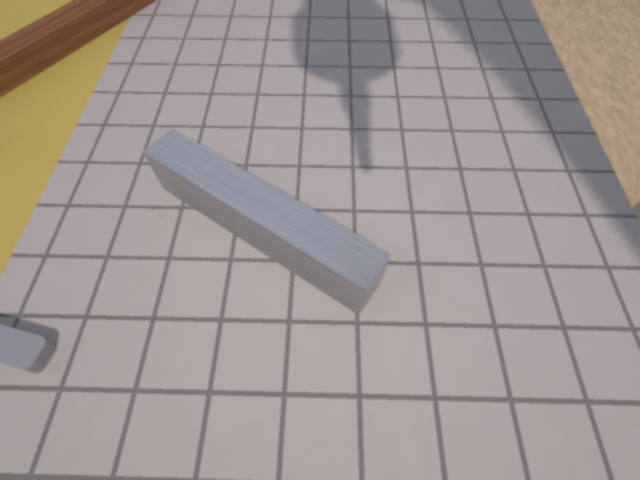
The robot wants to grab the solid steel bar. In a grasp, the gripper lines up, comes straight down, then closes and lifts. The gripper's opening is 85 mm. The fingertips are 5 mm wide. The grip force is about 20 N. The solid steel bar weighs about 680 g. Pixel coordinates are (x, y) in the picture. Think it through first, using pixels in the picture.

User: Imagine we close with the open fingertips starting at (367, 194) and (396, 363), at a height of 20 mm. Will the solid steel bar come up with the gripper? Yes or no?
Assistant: Way in: clear.
The fingers overlap it by 11 mm from their tips.
They meet a corner or a slope.
That's too steep for friction to hold.
Answer: No
